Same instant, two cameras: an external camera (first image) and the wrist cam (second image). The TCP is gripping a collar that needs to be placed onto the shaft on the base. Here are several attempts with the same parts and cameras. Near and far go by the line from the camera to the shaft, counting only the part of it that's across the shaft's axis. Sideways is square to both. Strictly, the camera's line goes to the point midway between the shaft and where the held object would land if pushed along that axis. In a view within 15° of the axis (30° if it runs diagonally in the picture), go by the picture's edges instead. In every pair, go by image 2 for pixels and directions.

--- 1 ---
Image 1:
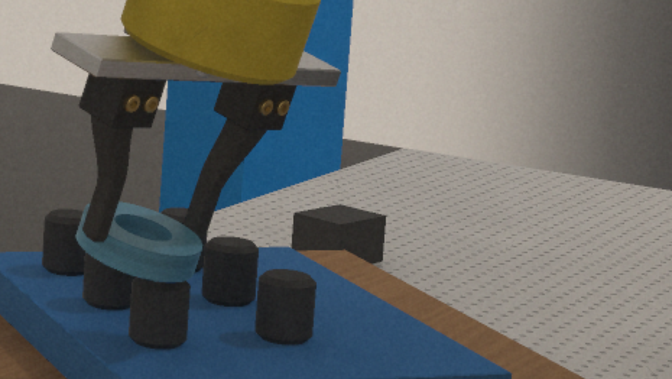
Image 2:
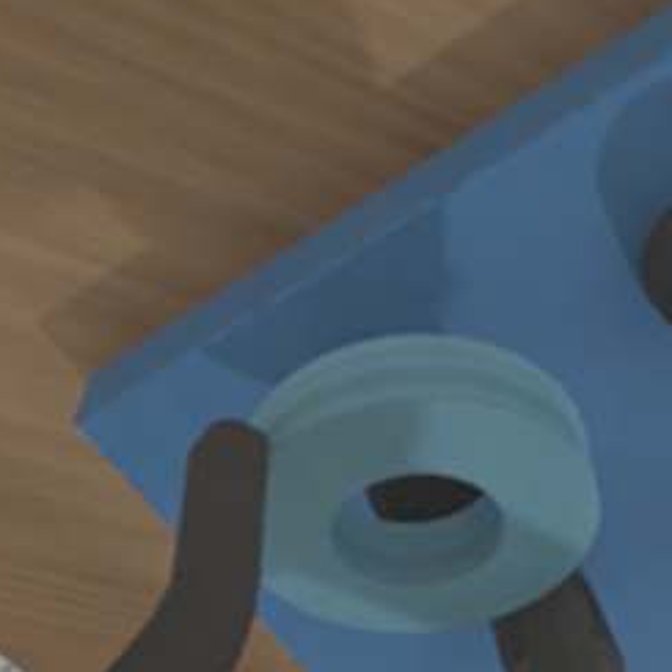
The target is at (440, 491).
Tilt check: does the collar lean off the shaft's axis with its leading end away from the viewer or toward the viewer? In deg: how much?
Toward, 13°

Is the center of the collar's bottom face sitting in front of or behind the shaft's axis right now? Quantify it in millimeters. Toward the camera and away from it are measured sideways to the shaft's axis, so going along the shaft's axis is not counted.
In front, 9.5 mm
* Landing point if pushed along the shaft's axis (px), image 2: (404, 435)
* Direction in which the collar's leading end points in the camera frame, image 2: [-0.03, -0.80, 0.60]

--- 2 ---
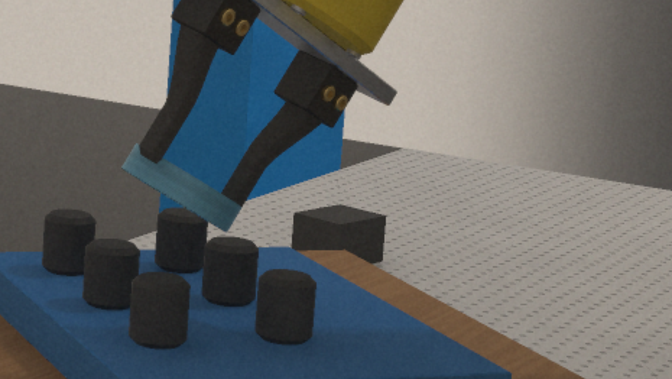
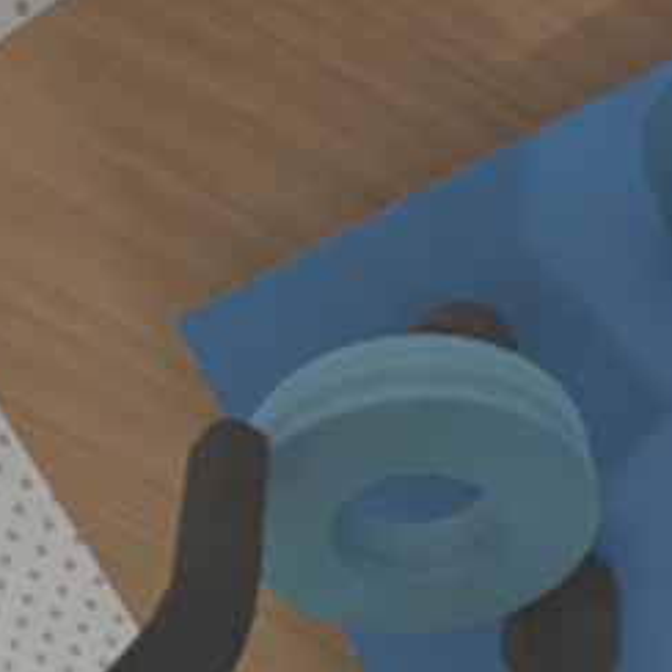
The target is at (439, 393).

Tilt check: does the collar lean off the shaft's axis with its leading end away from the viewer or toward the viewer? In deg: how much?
Toward, 19°

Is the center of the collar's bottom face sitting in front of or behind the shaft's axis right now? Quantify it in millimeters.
Behind, 1.3 mm
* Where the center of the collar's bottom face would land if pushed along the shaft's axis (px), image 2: (447, 408)
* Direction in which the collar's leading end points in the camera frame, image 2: [-0.03, -0.80, 0.60]

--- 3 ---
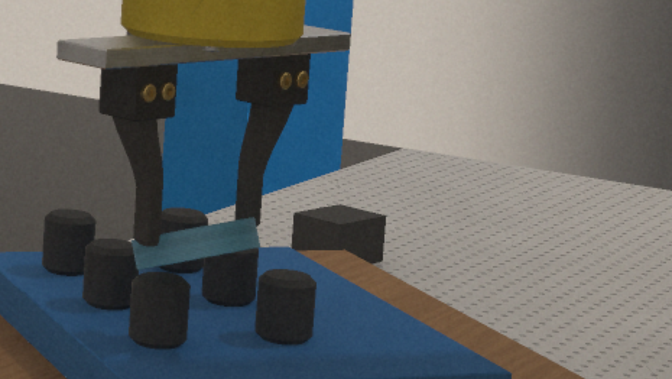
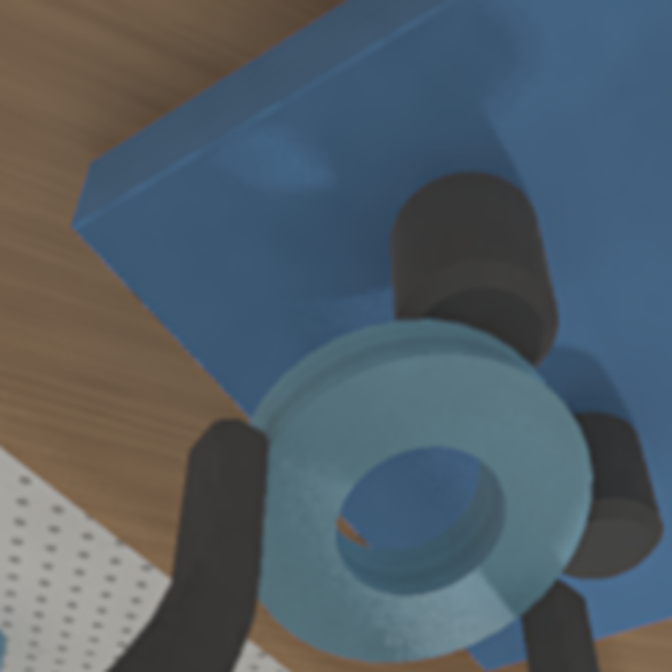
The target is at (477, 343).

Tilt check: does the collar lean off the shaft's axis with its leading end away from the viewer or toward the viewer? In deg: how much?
Away, 16°

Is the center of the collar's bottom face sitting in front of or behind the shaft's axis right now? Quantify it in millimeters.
Behind, 11.2 mm
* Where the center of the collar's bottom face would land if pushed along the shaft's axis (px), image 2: (398, 423)
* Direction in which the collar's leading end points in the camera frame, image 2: [-0.23, -0.57, 0.79]

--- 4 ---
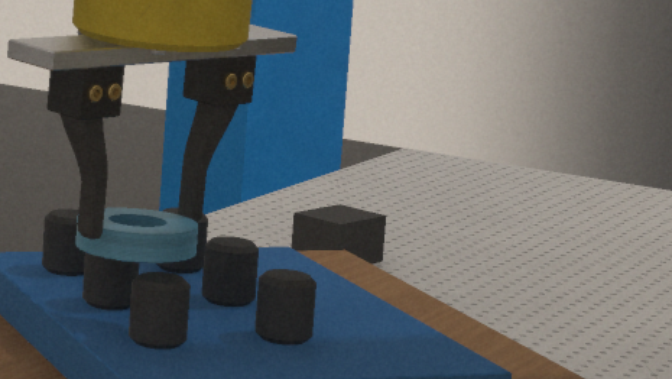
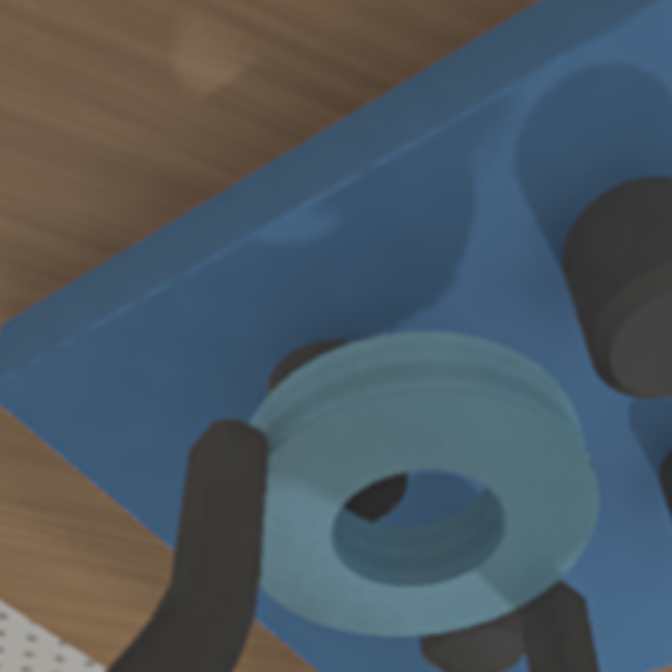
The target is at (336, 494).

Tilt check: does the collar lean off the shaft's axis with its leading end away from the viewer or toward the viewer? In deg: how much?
0°

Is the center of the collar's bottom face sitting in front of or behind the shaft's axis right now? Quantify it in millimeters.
In front, 9.7 mm
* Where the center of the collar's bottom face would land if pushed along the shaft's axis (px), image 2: (406, 433)
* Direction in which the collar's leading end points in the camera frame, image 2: [-0.08, -0.77, 0.63]

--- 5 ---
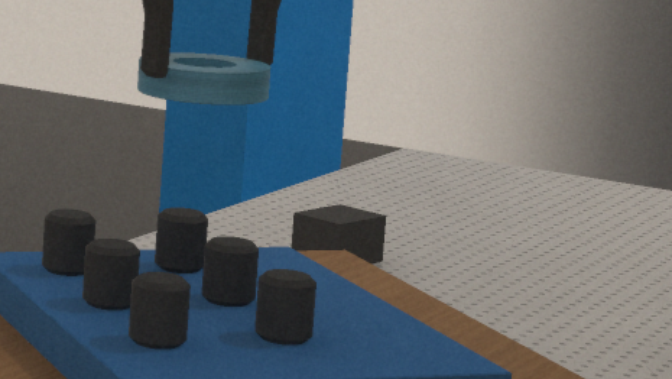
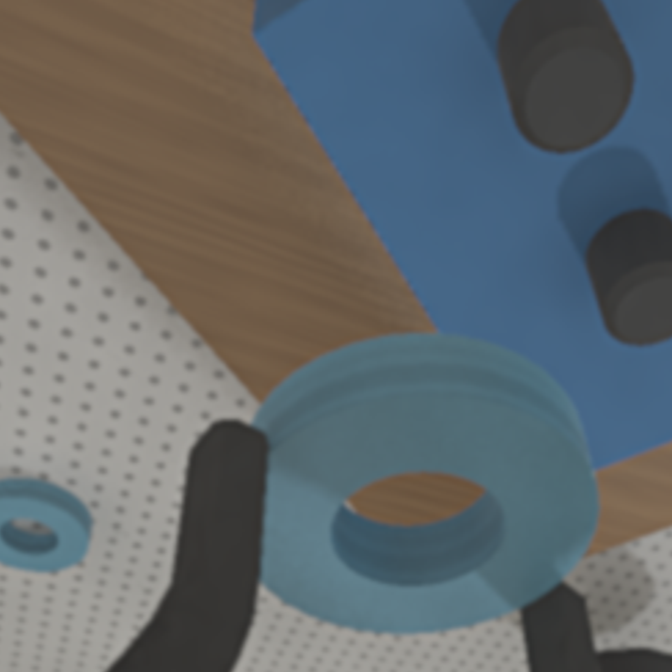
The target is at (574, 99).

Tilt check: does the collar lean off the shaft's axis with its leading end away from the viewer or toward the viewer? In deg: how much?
0°

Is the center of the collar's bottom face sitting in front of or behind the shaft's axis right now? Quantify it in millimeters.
Behind, 3.1 mm
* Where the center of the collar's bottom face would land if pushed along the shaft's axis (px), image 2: (386, 177)
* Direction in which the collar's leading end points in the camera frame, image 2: [-0.05, -0.78, 0.62]

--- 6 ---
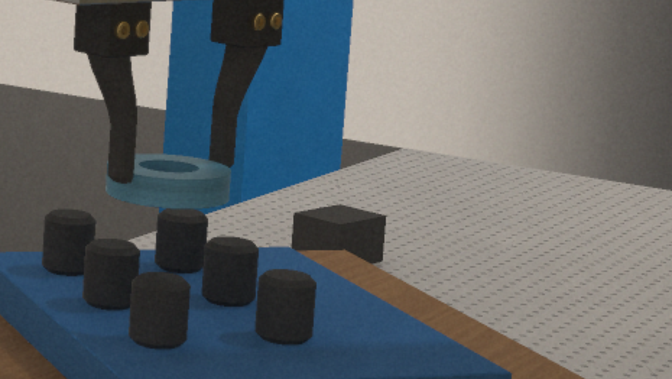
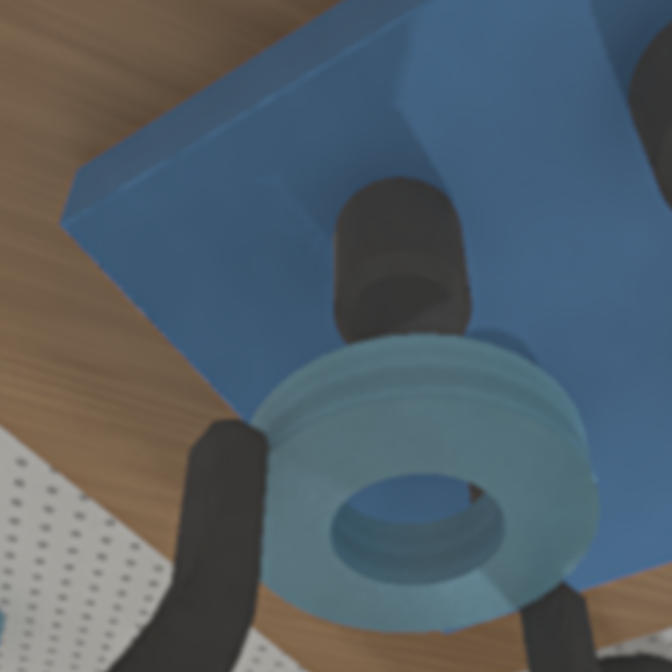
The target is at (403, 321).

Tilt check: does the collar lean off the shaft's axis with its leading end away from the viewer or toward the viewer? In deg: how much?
0°

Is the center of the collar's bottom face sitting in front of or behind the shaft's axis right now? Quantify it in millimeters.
0.0 mm
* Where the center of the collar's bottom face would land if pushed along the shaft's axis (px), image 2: (403, 321)
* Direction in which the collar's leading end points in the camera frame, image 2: [-0.03, -0.80, 0.60]
